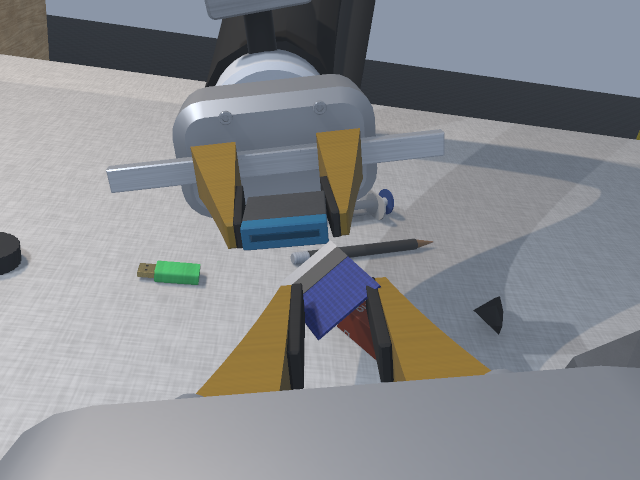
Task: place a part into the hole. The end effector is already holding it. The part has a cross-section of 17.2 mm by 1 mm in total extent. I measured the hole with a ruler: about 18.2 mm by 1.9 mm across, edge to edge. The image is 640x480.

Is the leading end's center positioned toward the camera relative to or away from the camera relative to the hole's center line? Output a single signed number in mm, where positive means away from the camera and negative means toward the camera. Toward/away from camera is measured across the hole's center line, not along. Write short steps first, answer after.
Leading end at (304, 264), hole at (284, 236)
Gap along the axis ≈ 13.8 mm
Pushed straight in, it lands at (304, 240)
Its miss has a component of 3.7 px away from the camera
Scale that way ≈ 3.46 px/mm
Offset = 3.7 / 3.46 = 1.1 mm
=> 1.1

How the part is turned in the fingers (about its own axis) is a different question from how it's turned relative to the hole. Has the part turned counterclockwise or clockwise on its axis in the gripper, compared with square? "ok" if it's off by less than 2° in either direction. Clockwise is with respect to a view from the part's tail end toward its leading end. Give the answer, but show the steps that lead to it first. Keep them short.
Across its leading end, its midline runs from (277, 287) to (331, 241)
Square in the fingers, that would run from (271, 273) to (336, 255)
So it's rolled about 29° counterclockwise
=> counterclockwise

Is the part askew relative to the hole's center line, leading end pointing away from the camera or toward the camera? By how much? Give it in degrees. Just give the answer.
away, 3°

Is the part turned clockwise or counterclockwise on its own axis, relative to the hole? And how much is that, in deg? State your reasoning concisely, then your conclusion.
Across its leading end, its midline runs from (277, 287) to (331, 241)
Matched to the hole, that would run from (271, 273) to (336, 256)
So it's rolled about 29° counterclockwise
=> counterclockwise, 29°
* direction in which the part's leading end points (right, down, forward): [-0.37, -0.36, 0.86]
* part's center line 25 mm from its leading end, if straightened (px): (304, 318)
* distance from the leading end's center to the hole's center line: 5.3 mm
